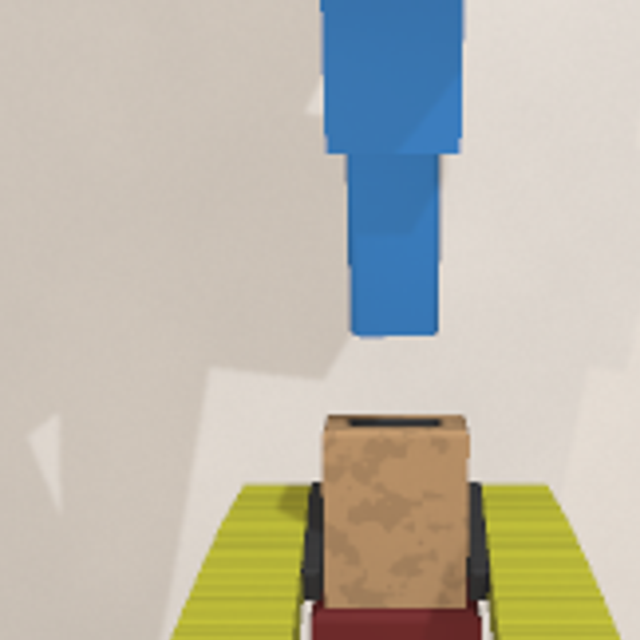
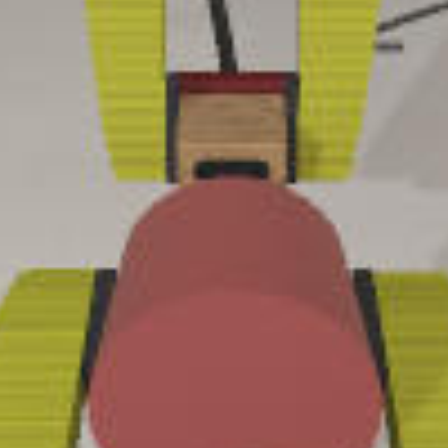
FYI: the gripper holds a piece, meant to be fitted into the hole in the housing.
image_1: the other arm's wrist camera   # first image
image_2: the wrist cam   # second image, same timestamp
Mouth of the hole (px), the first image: (395, 422)
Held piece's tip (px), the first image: (394, 333)
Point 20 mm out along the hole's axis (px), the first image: (395, 217)
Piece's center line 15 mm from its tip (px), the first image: (393, 173)
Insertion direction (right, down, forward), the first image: [0.00, 0.96, 0.28]
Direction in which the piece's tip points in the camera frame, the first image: [0.00, 0.90, 0.43]
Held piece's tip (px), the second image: (232, 185)
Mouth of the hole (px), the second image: (231, 172)
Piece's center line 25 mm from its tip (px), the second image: (233, 251)
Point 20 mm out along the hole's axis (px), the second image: (231, 243)
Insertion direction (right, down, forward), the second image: [0.01, -0.46, 0.89]
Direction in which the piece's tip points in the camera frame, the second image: [0.01, -0.31, 0.95]
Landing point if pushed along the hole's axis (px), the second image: (232, 155)
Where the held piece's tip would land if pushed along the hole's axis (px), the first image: (394, 428)
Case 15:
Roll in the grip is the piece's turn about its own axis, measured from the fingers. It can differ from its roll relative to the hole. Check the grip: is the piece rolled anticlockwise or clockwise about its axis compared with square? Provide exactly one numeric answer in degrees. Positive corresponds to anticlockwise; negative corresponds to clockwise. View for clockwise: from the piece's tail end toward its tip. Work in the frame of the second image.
0
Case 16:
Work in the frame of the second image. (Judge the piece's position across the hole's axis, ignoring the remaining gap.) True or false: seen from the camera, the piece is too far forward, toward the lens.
True
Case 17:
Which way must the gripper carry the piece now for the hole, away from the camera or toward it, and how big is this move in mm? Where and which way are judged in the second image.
Away from the camera, 2 mm.
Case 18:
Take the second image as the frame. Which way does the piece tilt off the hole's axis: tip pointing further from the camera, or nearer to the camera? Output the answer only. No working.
Further
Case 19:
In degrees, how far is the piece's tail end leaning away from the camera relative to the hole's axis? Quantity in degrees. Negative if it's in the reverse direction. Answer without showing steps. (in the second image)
-9
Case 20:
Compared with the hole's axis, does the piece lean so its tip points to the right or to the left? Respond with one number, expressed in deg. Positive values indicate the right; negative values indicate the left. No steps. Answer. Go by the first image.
0
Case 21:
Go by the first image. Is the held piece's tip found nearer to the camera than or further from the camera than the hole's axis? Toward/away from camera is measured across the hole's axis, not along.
Nearer
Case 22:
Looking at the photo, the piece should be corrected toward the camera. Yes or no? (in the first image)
No
